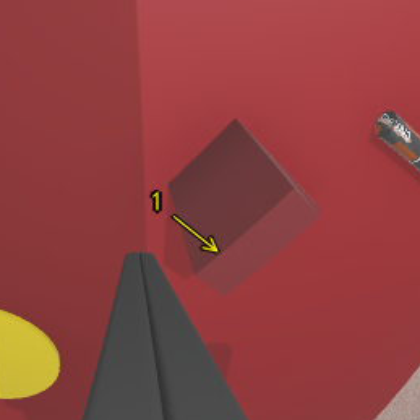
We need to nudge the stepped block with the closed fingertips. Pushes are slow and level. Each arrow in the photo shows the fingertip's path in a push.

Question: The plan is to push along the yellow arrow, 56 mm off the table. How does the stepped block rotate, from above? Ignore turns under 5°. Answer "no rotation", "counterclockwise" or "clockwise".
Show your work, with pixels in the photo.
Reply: The push goes from [173, 216] to [216, 250].
In the photo, it goes mostly right.
The center of mass is at [243, 202]. Projected to the push's height, it's at [264, 240].
The push's line passes below the center of mass.
Pushing right, below the center of mass, turns it counterclockwise.
Answer: counterclockwise
